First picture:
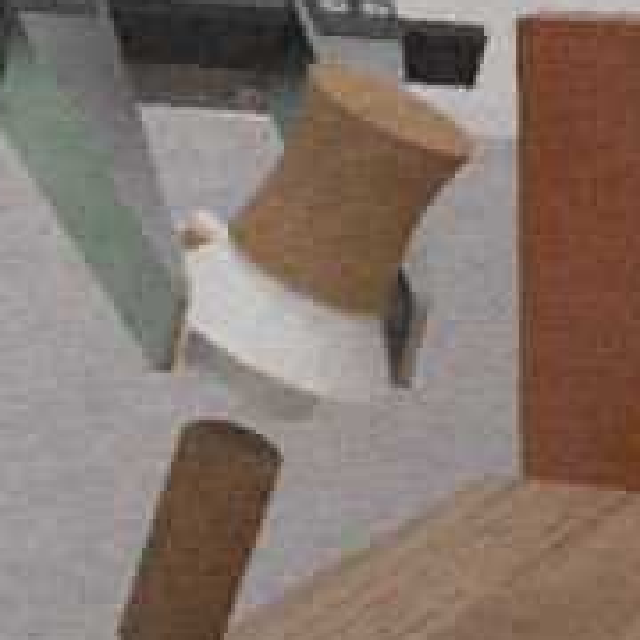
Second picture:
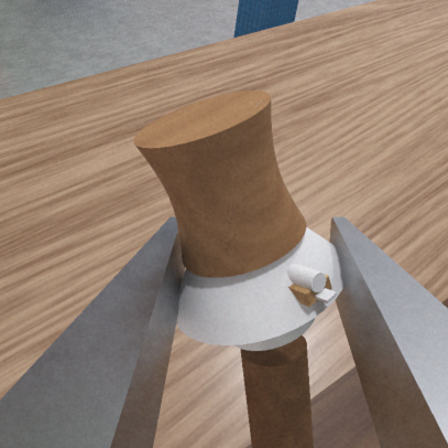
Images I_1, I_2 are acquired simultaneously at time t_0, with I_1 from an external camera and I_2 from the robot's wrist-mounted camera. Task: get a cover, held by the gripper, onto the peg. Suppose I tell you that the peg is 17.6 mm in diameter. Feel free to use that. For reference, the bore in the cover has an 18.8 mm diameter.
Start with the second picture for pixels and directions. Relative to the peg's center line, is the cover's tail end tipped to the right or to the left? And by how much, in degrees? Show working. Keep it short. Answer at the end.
Leading end at (270, 318)
50 mm back along its center line: (207, 133)
If it were straight, that would be at (252, 120)
The difference has a component of 45.8 px to the left
At about 4.68 px/mm, that's 45.8 / 4.68 = 9.8 mm
Its tail end leans asin(9.8 / 50) = 11° that way, so its leading end points to the right
=> left, 11 degrees
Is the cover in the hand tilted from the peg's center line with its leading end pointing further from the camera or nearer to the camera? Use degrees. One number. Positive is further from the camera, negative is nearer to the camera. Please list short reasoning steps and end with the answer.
If it were straight, the cover would be seen about 58° from end-on
It's seen about 55° from end-on
Its tail end leans 58 - 55 = 3° nearer to the camera, so its leading end points further from the camera
=> 3
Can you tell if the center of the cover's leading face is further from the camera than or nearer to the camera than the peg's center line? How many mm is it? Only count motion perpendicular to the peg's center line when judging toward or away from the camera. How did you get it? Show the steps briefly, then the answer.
The second picture: leading end at (270, 318), peg at (273, 345)
The first picture: leading end at (245, 383), peg at (231, 448)
Let g be the gap along the axis, d the offset away from the second picture's camera, and s the offset to the right in the second picture
s ≈ -0.1 mm
In the second picture it looks 6.7 mm out along the axis: 0.82 g + 0.57 d = 6.7
In the first picture it looks 11.1 mm out along the axis: 0.88 g - 0.45 d - 0.16 s = 11.1
Solving: g = 10.7 mm, d = -3.7 mm
=> nearer, 3.7 mm
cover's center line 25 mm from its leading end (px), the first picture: (313, 257)
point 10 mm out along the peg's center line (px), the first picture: (248, 398)
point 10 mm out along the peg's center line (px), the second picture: (270, 313)
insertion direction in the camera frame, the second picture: [0.09, 0.92, 0.38]
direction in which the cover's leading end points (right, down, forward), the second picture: [0.29, 0.85, 0.43]
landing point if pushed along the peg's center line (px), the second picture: (273, 354)
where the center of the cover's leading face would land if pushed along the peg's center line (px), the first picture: (228, 436)
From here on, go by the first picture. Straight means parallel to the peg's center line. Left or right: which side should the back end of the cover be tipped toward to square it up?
Left
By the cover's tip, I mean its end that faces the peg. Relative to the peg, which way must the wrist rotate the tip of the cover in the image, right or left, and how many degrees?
Right, 9 degrees
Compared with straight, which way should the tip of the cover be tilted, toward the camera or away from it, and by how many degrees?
Away from the camera, 8°
